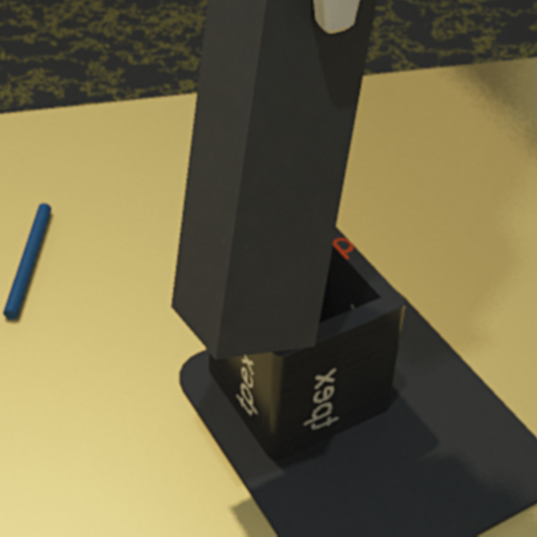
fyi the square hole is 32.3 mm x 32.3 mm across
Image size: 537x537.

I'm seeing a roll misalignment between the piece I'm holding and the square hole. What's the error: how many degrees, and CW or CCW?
4° CW
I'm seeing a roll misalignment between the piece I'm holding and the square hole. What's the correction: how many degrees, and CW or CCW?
4° CCW
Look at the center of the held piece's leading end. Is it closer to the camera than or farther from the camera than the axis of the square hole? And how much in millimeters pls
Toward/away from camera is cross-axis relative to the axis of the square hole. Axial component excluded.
31.0 mm closer
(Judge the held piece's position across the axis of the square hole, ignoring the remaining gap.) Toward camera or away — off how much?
31.0 mm toward the camera.
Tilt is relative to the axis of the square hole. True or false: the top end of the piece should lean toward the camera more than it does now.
True
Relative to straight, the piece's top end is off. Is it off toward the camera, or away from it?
away
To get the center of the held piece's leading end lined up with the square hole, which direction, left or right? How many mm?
16.9 mm right
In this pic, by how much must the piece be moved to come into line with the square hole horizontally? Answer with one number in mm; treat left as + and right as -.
-16.9 mm
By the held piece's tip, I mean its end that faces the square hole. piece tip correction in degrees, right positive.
6
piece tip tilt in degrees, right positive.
-6
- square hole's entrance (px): x=304, y=282
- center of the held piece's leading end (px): x=241, y=326
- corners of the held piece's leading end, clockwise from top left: x=170, y=307, x=264, y=297, x=314, y=346, x=215, y=359
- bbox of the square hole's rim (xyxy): [229, 232, 381, 337]
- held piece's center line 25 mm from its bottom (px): x=254, y=239
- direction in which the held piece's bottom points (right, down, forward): [-0.15, 0.92, 0.36]
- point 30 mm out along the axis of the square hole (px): x=309, y=202
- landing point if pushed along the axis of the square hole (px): x=241, y=359
